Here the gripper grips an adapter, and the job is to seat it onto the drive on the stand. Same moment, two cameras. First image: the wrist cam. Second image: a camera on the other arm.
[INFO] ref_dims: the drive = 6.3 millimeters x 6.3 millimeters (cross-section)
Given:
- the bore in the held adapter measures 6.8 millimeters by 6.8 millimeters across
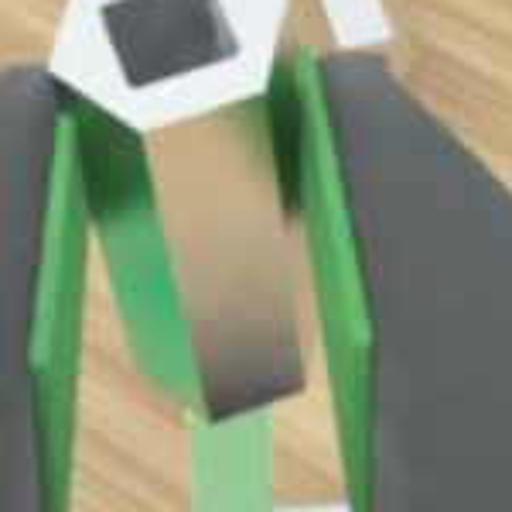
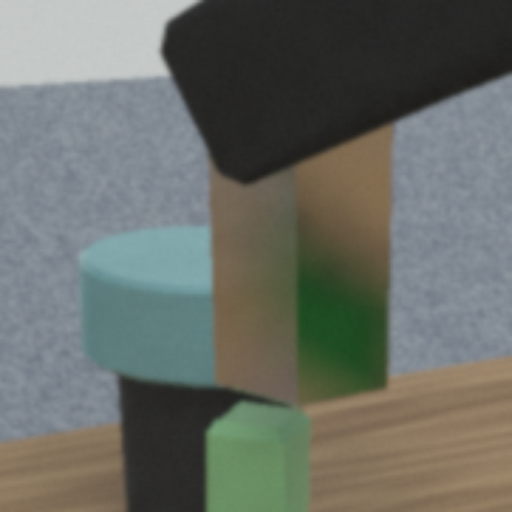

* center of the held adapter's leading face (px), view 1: (230, 339)
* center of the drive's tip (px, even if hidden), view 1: (226, 326)
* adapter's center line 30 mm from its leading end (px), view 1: (179, 81)
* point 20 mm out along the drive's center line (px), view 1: (223, 167)
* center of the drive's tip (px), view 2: (259, 414)
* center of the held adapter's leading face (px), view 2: (305, 369)
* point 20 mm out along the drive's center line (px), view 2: (262, 144)
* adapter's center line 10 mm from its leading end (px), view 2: (304, 238)
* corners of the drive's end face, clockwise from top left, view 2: (213, 421), (238, 399), (303, 408), (281, 430)
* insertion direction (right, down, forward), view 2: [-0.04, 0.91, 0.41]
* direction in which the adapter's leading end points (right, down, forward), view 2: [-0.02, 0.87, 0.49]
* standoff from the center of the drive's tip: 3.9 mm
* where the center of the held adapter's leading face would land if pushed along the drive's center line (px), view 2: (304, 420)
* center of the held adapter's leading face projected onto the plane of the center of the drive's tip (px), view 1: (231, 367)
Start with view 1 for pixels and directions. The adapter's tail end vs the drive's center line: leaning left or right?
left
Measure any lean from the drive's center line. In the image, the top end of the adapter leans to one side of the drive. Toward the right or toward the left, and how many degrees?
Toward the left, 5°
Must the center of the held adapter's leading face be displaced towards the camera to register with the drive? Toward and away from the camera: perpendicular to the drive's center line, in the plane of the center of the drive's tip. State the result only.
no
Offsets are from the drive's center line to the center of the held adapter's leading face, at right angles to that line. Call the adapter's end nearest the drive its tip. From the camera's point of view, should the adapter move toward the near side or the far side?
Toward the far side.
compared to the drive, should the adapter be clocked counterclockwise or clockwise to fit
clockwise
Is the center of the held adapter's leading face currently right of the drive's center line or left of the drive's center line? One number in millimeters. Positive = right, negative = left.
0.3
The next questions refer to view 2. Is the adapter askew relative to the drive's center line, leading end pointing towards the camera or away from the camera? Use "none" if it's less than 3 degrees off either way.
away
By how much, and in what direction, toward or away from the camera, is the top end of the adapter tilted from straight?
5° toward the camera
